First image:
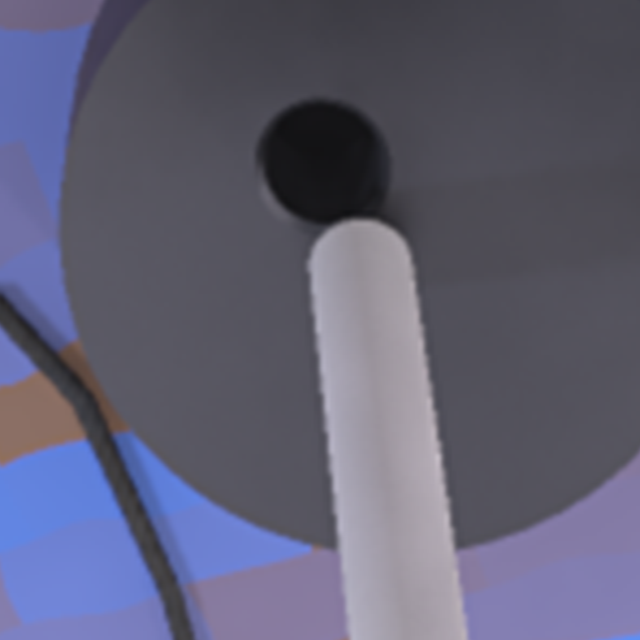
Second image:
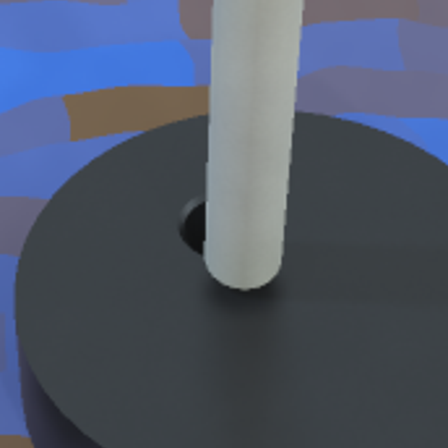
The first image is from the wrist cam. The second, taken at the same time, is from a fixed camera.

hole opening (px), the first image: (323, 168)
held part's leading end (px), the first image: (360, 266)
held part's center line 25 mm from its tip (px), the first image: (382, 434)
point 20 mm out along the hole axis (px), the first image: (329, 267)
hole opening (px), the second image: (227, 224)
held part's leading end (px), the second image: (243, 256)
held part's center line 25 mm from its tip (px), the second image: (249, 143)
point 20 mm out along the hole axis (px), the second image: (228, 117)
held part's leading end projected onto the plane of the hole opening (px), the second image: (242, 272)
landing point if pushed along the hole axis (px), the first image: (359, 251)
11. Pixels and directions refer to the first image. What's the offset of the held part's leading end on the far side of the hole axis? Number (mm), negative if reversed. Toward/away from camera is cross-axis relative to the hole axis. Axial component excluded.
+8
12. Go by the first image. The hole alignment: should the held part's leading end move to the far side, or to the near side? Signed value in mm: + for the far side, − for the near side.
-8
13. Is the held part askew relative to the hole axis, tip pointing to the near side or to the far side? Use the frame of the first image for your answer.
near side
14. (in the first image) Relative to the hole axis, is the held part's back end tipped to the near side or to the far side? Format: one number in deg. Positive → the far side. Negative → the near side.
+9
